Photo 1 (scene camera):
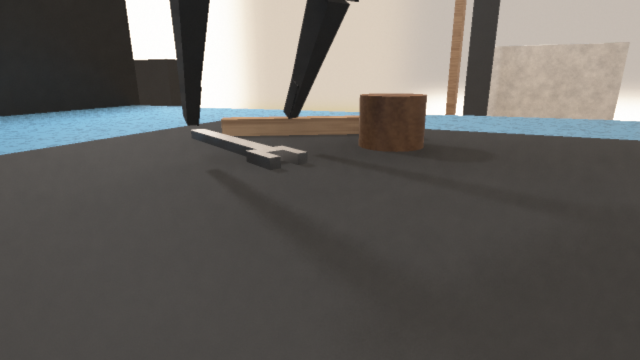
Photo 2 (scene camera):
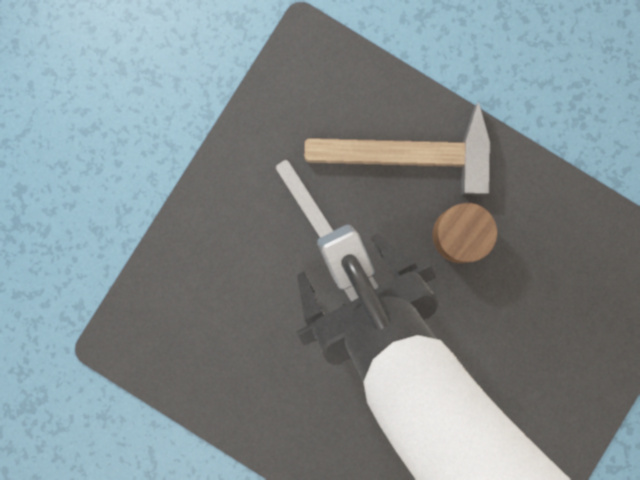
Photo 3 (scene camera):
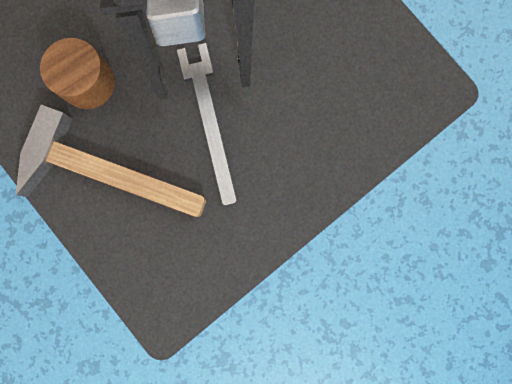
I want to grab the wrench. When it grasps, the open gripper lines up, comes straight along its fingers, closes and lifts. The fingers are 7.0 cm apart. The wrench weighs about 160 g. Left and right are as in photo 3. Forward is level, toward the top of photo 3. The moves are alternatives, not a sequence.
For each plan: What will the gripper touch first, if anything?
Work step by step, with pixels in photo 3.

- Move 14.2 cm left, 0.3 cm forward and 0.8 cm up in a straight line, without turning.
Path of the gripper's tip: [204, 89] to [51, 84]
Height above the table: 2.8 cm to 3.5 cm
After 4.9 cm, a finger hits the wooden cylinder at [98, 75].
Answer: The wooden cylinder

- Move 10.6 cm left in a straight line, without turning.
Path of the gripper's tip: [204, 89] to [92, 90]
Height above the table: 2.8 cm to 2.8 cm
After 4.9 cm, a finger hits the wooden cylinder at [98, 75].
Answer: The wooden cylinder
